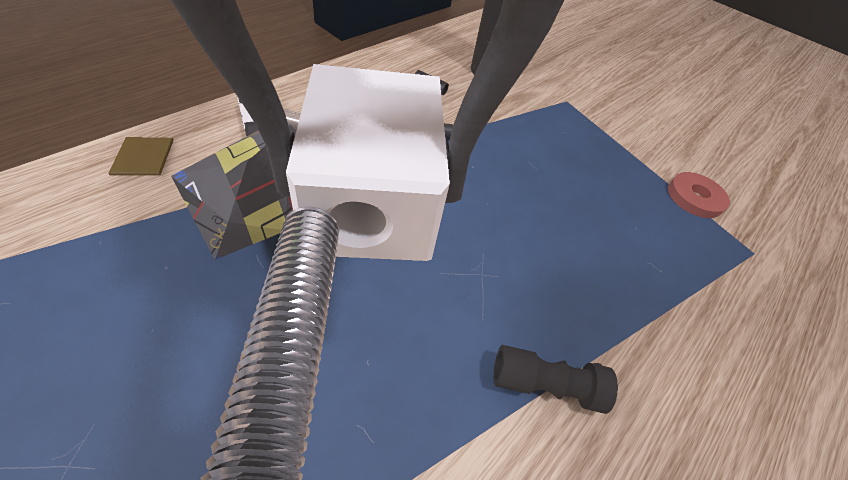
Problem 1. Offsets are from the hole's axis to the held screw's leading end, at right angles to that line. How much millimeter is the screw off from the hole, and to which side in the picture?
12.6 mm to the left
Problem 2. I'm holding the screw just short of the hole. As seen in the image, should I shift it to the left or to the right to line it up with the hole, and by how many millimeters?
To the right, 12.6 mm
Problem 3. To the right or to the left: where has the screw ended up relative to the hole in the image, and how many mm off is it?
To the left, 12.6 mm
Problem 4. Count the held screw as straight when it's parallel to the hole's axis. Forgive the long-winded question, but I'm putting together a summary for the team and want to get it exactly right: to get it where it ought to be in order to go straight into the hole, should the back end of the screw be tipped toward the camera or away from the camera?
Away
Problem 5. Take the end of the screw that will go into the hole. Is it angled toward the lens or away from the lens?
Away from the lens
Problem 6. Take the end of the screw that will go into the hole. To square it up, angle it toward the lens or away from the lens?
Toward the lens
